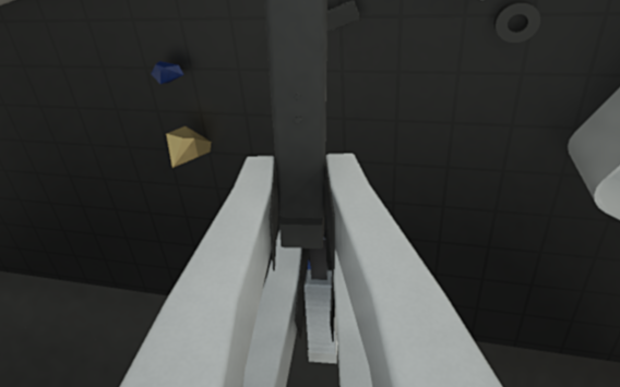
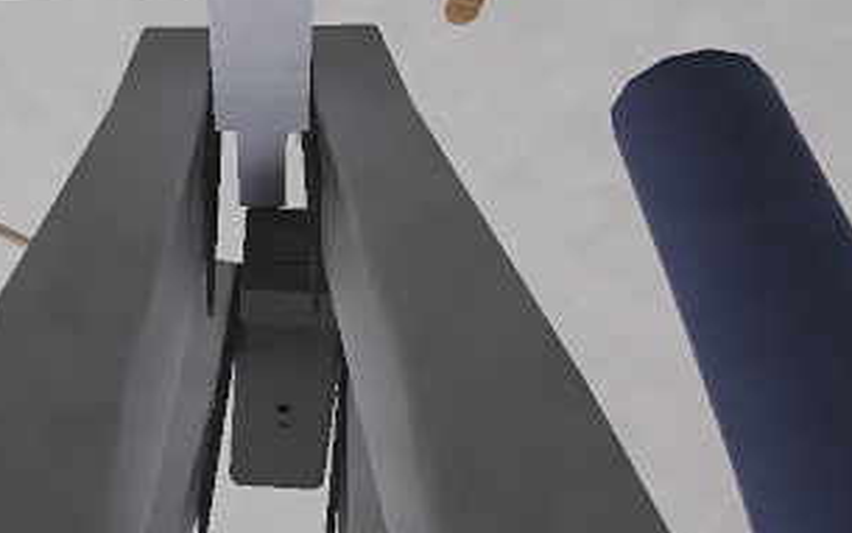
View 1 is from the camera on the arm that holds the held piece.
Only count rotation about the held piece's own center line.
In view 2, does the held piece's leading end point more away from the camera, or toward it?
toward
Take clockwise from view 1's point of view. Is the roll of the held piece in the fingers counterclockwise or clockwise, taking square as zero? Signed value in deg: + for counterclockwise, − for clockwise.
-4.8
